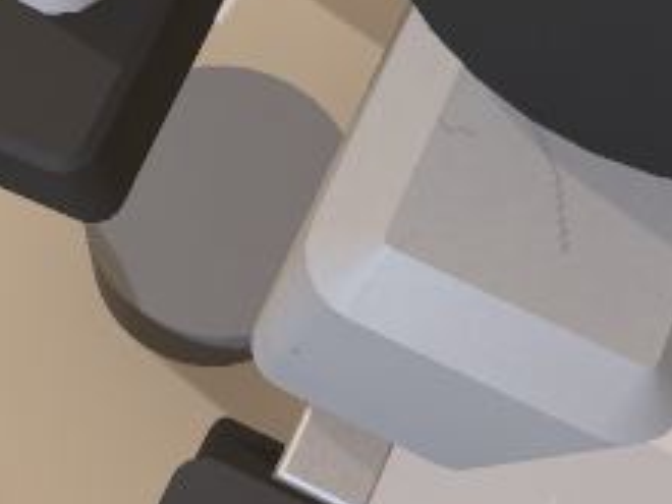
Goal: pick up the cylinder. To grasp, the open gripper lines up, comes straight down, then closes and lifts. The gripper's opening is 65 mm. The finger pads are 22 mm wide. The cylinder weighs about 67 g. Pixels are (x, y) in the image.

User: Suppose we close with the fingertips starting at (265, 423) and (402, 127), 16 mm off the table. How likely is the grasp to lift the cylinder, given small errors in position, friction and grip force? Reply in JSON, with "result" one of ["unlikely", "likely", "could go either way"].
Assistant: {"result": "could go either way"}
